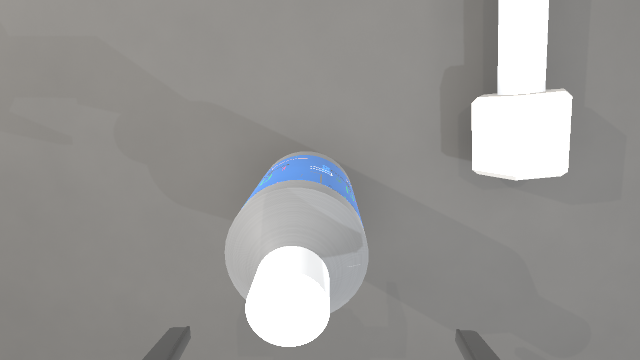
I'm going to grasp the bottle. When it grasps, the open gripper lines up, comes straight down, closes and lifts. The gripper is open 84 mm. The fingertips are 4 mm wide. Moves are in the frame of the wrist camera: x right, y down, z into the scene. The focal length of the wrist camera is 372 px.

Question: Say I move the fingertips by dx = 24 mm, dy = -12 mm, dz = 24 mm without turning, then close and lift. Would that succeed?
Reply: No
